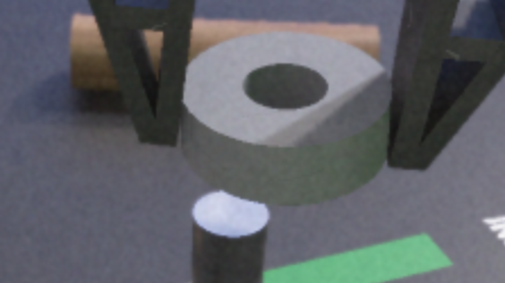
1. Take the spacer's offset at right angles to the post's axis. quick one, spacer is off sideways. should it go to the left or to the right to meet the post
to the left
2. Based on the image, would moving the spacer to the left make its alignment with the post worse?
No
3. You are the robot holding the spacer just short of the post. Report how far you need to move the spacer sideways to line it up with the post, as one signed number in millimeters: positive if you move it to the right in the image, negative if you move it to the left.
-5 mm
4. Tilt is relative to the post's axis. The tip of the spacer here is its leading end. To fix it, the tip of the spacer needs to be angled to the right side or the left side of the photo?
It needs to be angled to the left side.
